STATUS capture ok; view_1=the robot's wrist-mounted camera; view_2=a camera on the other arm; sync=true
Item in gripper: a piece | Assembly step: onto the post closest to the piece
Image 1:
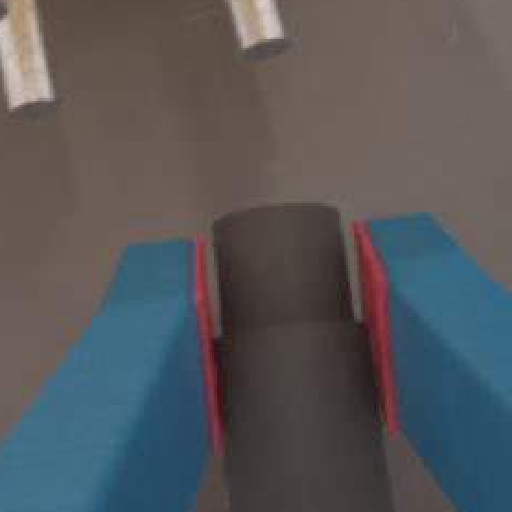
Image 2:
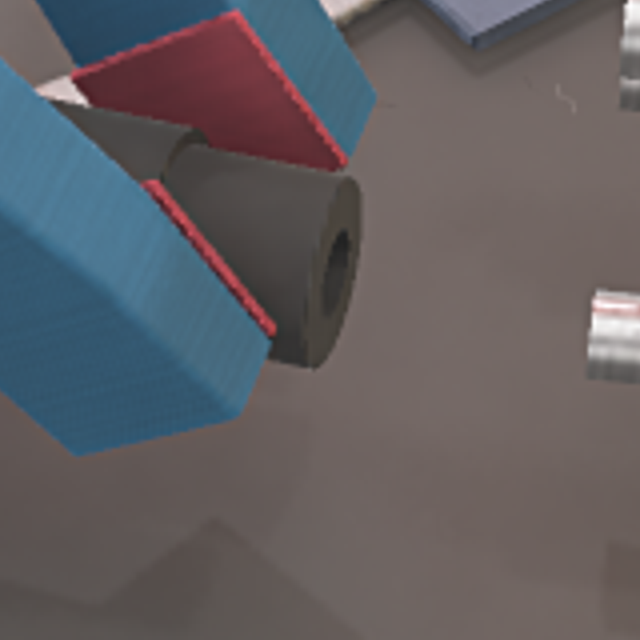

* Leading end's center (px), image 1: [275, 217]
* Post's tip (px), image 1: [265, 50]
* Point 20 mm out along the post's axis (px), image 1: [307, 191]
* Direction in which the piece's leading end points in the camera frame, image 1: [-0.09, -0.92, 0.38]
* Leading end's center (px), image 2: [335, 274]
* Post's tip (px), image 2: [590, 334]
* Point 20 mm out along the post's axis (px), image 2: [350, 310]
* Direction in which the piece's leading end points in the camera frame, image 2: [0.95, 0.24, -0.18]
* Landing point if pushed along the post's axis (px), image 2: [595, 300]
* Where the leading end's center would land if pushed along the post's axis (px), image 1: [230, 62]

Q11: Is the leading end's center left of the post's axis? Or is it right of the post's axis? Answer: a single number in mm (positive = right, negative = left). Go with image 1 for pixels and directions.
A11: -4.9

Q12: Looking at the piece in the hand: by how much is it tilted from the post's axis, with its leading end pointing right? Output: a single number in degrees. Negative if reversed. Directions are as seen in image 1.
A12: +9

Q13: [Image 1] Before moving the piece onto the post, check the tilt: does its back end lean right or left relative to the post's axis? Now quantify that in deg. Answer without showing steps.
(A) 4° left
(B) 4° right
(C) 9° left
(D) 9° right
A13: C

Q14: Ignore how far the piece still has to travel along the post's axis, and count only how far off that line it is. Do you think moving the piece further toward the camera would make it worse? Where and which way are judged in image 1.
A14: No

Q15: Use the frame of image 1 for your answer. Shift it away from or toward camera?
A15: Toward

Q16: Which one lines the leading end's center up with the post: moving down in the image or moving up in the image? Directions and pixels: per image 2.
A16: Down

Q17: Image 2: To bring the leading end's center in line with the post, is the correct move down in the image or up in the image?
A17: Down

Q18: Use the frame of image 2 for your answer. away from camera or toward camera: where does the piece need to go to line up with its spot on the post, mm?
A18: toward camera, 4.1 mm

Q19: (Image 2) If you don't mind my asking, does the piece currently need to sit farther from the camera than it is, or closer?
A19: closer
